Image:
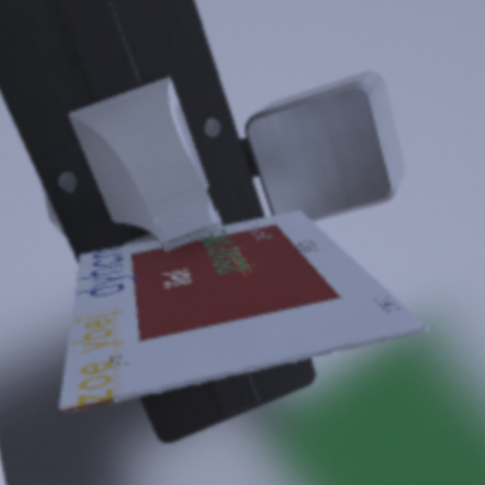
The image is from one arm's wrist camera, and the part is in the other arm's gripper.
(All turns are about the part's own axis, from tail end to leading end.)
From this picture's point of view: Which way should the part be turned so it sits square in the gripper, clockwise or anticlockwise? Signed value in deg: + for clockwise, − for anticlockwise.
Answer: -8.7
